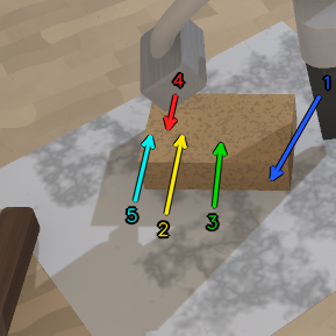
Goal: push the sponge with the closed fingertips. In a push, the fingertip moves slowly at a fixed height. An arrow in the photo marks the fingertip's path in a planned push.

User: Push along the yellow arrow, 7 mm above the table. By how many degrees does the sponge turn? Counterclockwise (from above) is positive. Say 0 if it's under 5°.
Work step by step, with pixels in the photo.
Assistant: The push goes from (166, 213) to (182, 137).
In the photo, it goes mostly up.
The center of mass is at (220, 140). Projected to the push's height, it's at (222, 147).
The push's line passes left of the center of mass.
Pushing up, left of the center of mass, turns it clockwise.
Answer: -38
